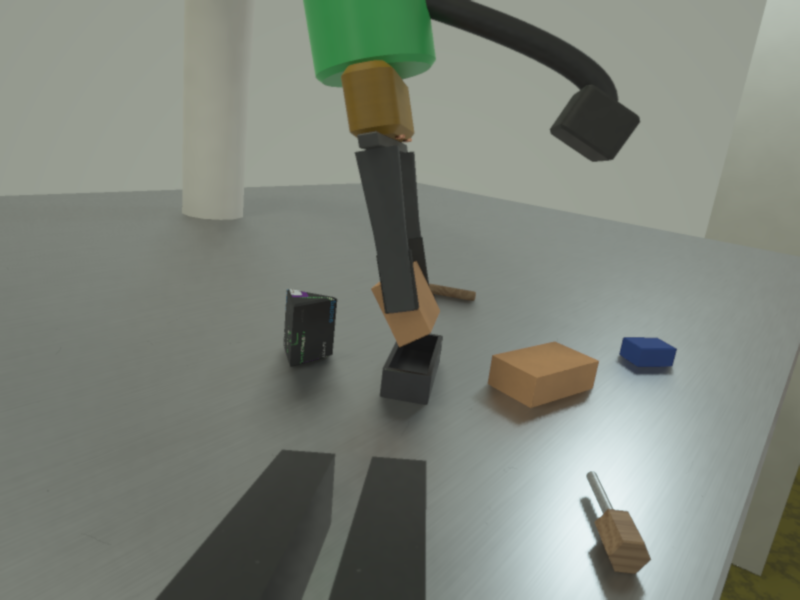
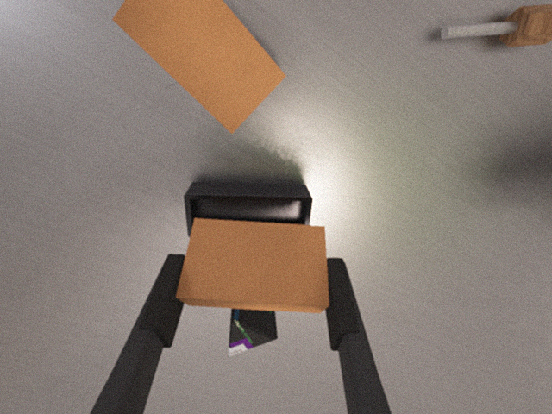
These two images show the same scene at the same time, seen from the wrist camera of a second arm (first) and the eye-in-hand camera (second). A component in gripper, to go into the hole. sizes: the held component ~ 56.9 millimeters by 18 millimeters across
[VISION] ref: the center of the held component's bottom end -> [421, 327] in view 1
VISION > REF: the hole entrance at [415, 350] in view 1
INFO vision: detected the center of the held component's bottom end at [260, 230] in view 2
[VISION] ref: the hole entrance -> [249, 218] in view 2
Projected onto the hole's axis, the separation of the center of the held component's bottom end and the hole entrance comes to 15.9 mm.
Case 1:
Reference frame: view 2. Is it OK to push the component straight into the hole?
Not yet. Tilt the component's tail end 6 degrees to the right and 34 degrees nearer to the camera, pivoting on its leading end. Shift the component 5.1 mm to the left and 2.0 mm further from the camera. Then push it straight in.
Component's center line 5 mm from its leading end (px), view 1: [417, 319]
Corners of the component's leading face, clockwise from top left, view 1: [413, 323], [440, 311], [430, 332], [399, 347]
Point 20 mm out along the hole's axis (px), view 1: [419, 317]
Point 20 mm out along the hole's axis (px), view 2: [249, 239]
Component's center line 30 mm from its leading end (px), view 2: [254, 298]
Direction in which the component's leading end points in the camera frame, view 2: [0.05, -0.86, 0.51]
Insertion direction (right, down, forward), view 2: [-0.08, -0.44, 0.89]
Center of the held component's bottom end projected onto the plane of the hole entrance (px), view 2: [259, 214]
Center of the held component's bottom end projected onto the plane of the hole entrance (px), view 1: [417, 354]
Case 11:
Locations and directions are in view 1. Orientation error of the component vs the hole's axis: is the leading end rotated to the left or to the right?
Right
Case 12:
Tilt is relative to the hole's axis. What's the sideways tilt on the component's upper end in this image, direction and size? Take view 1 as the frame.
Left, 33°
